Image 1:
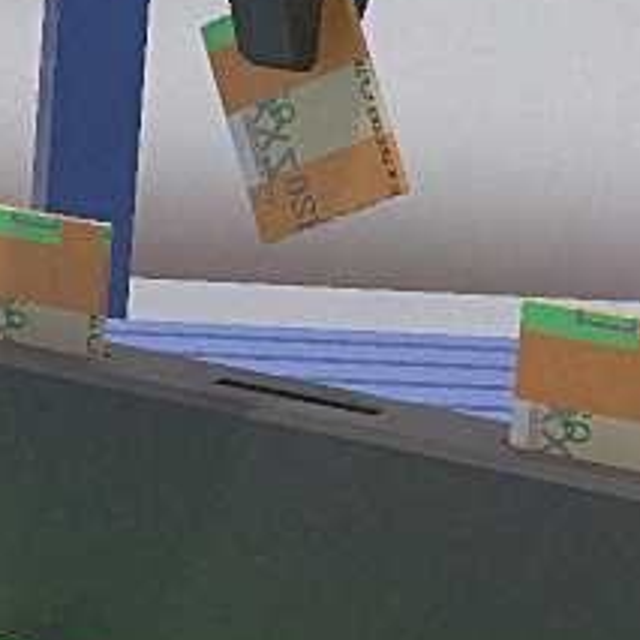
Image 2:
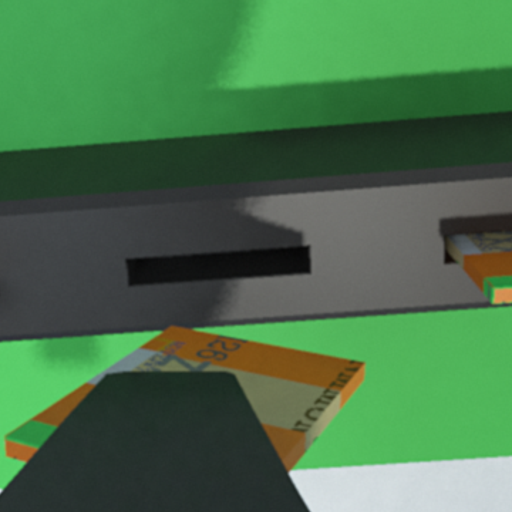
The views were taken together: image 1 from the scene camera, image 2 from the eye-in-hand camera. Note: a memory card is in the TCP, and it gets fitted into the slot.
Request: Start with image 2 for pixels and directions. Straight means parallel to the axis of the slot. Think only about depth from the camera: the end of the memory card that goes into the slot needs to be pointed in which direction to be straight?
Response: Toward the camera

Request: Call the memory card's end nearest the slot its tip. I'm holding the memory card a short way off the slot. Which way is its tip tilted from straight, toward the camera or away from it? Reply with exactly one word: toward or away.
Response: away

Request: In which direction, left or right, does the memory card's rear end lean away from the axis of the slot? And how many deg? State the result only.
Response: 26° left

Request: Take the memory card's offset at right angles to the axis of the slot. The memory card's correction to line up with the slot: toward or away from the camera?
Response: Toward

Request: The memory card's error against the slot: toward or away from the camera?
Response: Away

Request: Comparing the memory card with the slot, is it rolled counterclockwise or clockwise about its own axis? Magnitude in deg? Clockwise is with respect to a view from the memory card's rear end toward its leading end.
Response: 5° clockwise
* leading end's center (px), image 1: (335, 219)
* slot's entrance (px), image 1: (296, 396)
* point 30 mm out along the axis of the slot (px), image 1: (314, 182)
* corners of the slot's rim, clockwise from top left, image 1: (209, 381), (224, 377), (385, 410), (371, 415)
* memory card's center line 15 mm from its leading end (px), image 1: (304, 114)
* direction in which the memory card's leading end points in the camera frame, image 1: [0.27, 0.95, -0.13]
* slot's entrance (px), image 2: (218, 266)
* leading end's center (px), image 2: (264, 350)
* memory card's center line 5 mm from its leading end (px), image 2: (246, 366)
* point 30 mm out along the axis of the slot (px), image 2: (220, 351)
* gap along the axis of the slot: 26 mm
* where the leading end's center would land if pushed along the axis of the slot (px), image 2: (254, 277)
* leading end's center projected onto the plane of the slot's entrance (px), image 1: (319, 404)
